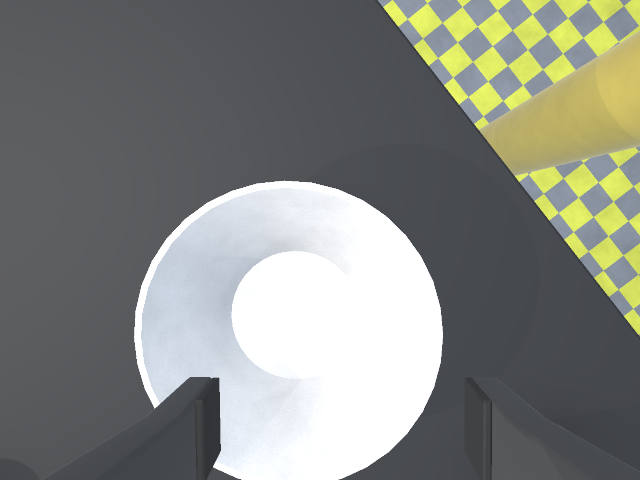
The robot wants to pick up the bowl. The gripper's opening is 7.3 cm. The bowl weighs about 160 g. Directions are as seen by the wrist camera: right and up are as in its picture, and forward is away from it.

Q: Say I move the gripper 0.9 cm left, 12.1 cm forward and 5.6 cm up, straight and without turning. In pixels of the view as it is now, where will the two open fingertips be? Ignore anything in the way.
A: (249, 234) and (382, 233)

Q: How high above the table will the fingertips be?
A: 3.7 cm

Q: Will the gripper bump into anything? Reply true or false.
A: true

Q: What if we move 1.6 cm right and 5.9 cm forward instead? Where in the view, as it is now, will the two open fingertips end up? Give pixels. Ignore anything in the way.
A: (286, 365) and (461, 364)

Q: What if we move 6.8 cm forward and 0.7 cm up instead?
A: (251, 343) and (418, 343)

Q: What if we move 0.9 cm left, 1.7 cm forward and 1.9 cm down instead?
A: (204, 452) and (423, 453)
